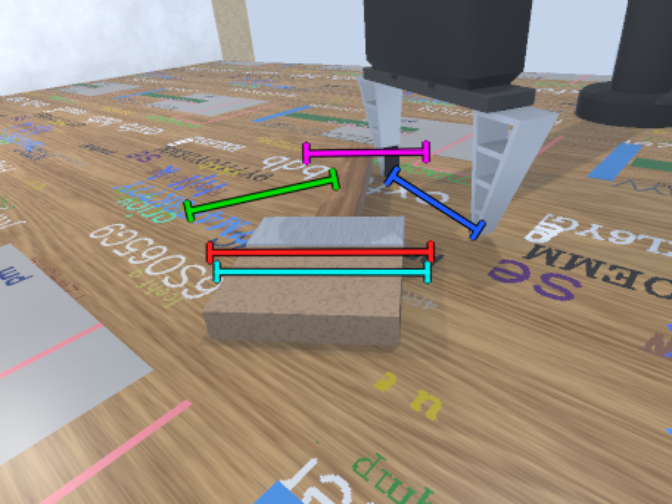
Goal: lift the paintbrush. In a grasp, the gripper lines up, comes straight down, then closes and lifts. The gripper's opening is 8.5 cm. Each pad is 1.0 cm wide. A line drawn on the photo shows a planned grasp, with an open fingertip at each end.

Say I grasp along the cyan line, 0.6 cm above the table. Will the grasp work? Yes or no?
Yes
